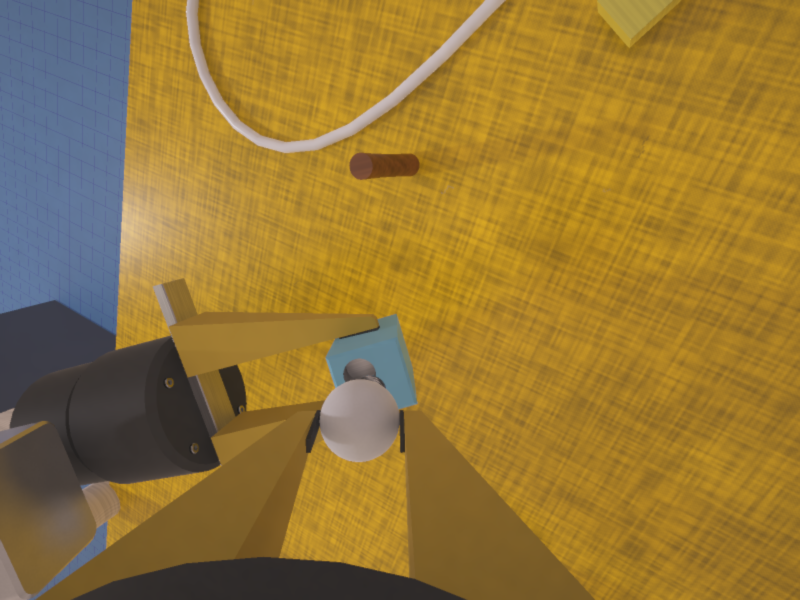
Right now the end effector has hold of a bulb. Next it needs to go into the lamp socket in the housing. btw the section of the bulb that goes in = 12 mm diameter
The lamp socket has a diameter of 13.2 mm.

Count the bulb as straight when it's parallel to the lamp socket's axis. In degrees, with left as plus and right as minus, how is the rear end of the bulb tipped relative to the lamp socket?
+4°
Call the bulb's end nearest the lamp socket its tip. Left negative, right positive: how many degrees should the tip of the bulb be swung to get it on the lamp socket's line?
-4°
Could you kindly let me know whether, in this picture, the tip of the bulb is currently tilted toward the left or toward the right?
The tip is tilted toward the right.
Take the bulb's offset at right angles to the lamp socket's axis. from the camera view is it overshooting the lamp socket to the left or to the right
to the right
